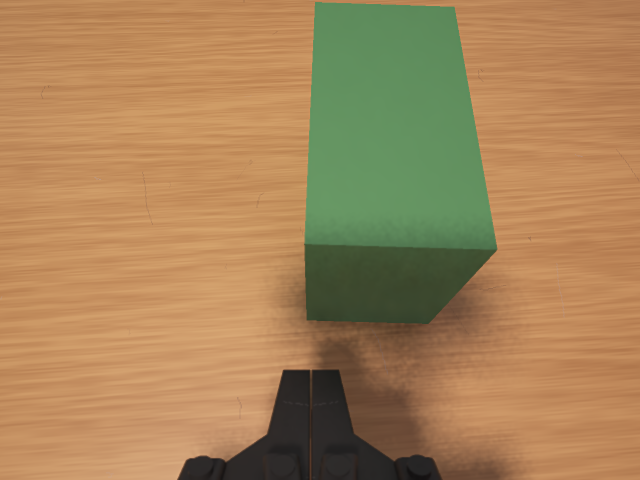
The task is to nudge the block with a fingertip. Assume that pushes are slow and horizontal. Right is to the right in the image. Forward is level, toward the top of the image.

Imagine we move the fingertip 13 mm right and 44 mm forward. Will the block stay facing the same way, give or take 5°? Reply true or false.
true

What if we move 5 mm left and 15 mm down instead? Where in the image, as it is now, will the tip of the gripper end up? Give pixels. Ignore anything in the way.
[292, 391]
